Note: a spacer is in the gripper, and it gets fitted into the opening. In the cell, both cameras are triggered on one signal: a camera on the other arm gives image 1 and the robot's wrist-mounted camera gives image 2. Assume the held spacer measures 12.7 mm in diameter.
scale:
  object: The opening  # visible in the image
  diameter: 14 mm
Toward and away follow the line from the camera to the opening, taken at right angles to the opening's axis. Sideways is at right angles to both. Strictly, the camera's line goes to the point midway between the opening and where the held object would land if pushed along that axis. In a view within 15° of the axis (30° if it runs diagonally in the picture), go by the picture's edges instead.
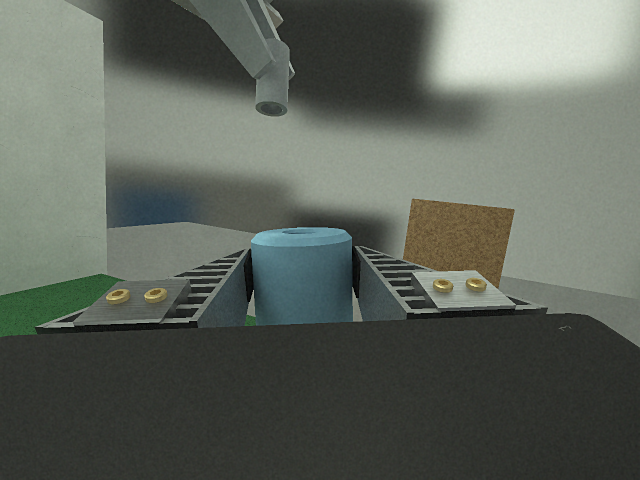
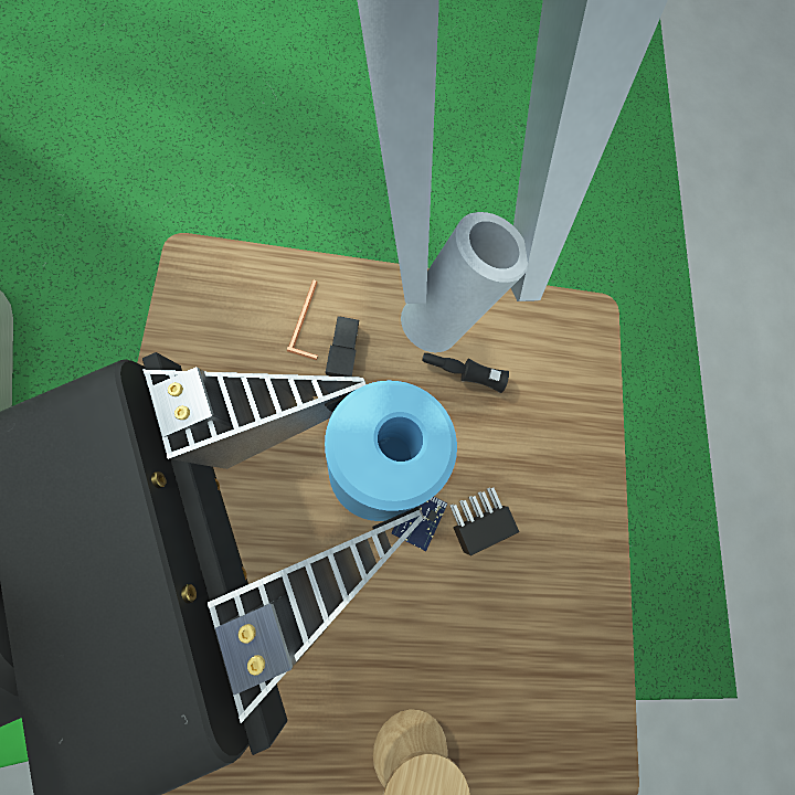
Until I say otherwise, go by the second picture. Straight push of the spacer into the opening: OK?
No. Tilt the spacer's back end 11 deg to the left and 5 deg toward the viewer, pivoting on its tip. Move the spacer 5 mm to the right and 10 mm toward the viewer. Then slide it straight in.
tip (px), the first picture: (271, 109)
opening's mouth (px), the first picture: (302, 231)
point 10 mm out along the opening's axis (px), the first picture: (301, 207)
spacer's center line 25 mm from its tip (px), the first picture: (273, 48)
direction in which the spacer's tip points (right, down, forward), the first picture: [-0.03, 1.00, -0.05]
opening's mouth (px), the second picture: (400, 437)
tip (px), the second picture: (430, 324)
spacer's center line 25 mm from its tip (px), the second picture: (494, 244)
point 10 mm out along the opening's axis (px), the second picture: (405, 428)
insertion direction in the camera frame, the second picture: [-0.12, 0.33, 0.93]
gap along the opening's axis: 49 mm
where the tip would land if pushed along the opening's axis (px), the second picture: (399, 402)
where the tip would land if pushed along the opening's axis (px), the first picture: (277, 231)
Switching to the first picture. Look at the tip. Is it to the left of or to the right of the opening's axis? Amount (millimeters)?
left, 10 mm
